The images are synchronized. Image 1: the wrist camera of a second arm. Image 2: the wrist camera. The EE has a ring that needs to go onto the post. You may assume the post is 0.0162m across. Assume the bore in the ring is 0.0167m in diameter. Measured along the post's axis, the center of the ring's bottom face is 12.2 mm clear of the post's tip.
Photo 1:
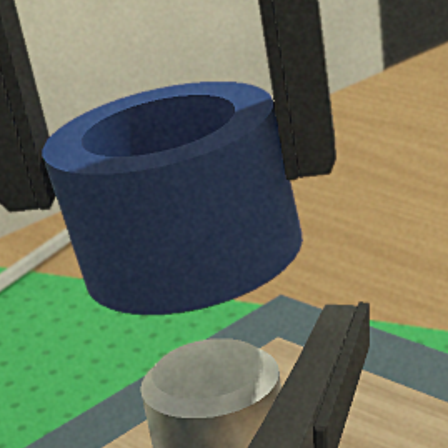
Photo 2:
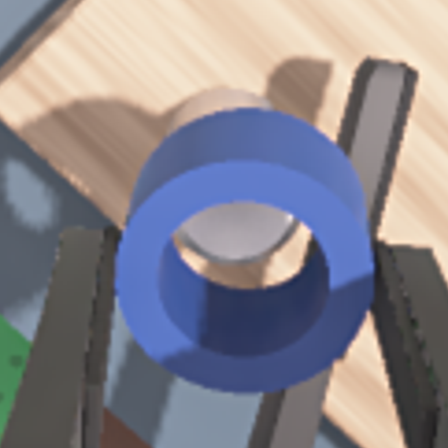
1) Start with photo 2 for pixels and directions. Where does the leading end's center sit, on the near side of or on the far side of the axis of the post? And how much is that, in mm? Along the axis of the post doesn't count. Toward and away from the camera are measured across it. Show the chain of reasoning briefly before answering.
Photo 2: leading end at (246, 217), post at (236, 207)
Photo 1: leading end at (195, 259), post at (208, 367)
Let g be the gap along the axis, d the offset away from photo 2's camera, and s the offset to the right in photo 2
s ≈ 0.8 mm
In photo 2 it looks 1.3 mm out along the axis: 0.38 g + 0.93 d - 0.01 s = 1.3
In photo 1 it looks 12.3 mm out along the axis: 0.86 g - 0.51 d + 0.04 s = 12.3
Solving: g = 12.2 mm, d = -3.6 mm
=> Near side, 3.6 mm
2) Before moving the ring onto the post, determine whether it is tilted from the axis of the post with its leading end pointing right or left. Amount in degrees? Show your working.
Leading end at (246, 217)
10 mm back along its center line: (244, 254)
If it were straight, that would be at (253, 255)
The difference has a component of 8.9 px left
At about 10.0 px/mm, that's 8.9 / 10.0 = 0.9 mm
Its rear end leans asin(0.9 / 10) = 5° that way, so its leading end points right
=> Right, 5°
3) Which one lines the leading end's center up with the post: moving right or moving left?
Left
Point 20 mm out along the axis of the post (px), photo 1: (181, 210)
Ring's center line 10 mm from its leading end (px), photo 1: (173, 179)
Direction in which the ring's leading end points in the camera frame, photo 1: [0.16, 0.85, 0.51]
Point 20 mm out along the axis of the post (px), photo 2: (248, 278)
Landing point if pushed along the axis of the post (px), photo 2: (239, 177)
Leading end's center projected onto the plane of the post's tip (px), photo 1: (210, 351)
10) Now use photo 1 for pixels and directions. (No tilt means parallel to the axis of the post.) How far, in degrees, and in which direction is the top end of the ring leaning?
5° to the left
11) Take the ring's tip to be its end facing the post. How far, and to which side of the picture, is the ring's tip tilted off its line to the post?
5° to the right
